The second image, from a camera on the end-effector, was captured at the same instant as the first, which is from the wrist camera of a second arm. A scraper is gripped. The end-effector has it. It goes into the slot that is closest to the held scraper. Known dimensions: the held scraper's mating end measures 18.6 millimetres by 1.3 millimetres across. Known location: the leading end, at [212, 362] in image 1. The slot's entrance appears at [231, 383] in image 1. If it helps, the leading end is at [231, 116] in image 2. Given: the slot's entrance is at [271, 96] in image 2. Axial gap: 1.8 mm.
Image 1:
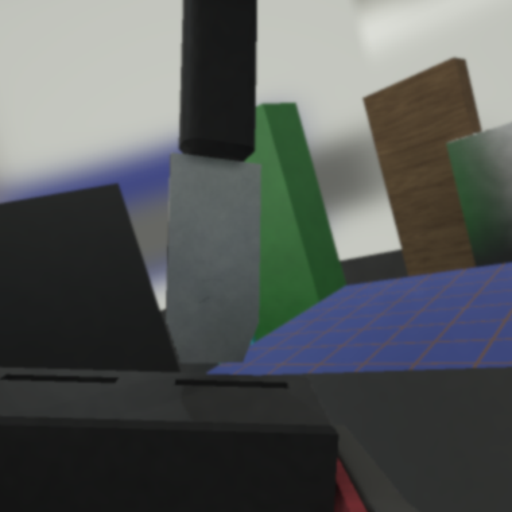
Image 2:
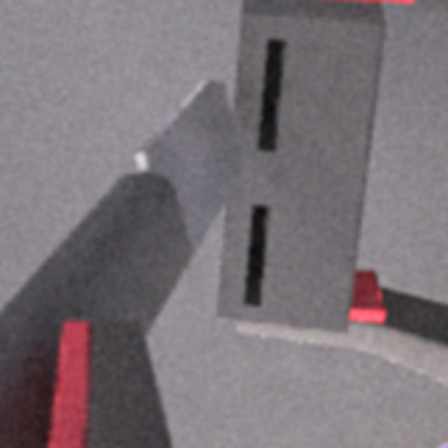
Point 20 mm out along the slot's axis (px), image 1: [235, 273]
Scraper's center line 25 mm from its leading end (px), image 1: [215, 234]
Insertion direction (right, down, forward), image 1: [-0.03, 0.99, 0.12]
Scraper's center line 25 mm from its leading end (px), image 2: [189, 173]
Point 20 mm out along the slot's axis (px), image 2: [269, 140]
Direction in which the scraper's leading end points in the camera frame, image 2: [0.32, -0.26, 0.91]
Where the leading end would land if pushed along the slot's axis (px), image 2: [232, 113]
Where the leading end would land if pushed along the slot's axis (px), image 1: [212, 372]

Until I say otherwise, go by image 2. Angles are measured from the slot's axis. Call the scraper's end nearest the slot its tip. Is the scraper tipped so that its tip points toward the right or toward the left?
Its tip points toward the right.

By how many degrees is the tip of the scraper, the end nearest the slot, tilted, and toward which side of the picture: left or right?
11° to the right

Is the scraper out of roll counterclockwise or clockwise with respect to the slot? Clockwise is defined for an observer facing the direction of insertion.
Counterclockwise

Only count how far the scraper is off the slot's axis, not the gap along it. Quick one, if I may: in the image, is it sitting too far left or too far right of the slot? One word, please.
left

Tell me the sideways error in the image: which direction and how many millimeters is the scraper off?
Left, 6.5 mm

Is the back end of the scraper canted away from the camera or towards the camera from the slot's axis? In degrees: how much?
1 degree away

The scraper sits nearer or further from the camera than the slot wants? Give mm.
Further, 3.8 mm.

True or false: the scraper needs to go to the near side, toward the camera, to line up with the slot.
True

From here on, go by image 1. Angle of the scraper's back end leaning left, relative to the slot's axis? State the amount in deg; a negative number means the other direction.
+1

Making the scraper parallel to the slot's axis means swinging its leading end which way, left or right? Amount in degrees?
1 degree left
